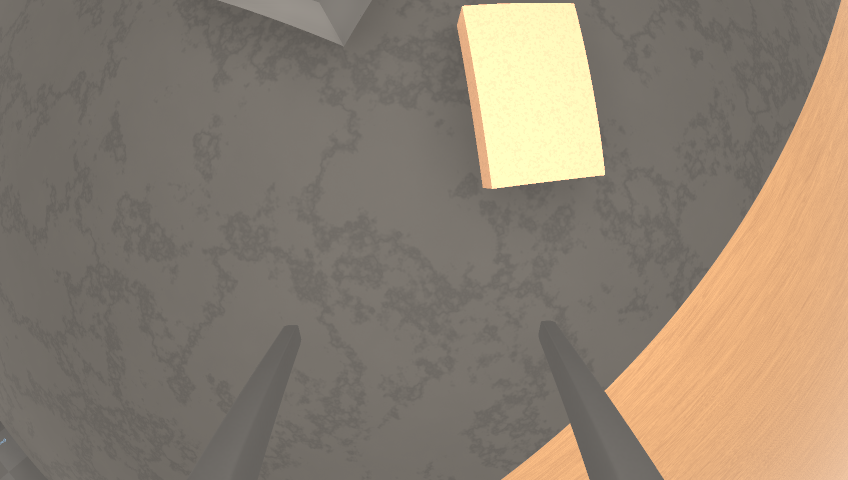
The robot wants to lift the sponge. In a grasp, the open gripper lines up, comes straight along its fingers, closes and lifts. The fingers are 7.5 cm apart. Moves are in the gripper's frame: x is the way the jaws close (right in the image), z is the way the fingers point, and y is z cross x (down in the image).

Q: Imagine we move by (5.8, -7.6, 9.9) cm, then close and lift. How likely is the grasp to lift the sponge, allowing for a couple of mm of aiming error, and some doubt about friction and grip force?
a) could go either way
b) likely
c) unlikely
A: b

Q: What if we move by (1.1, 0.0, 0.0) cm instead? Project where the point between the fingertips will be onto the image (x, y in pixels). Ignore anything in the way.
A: (454, 333)

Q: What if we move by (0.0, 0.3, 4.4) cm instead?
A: (418, 272)
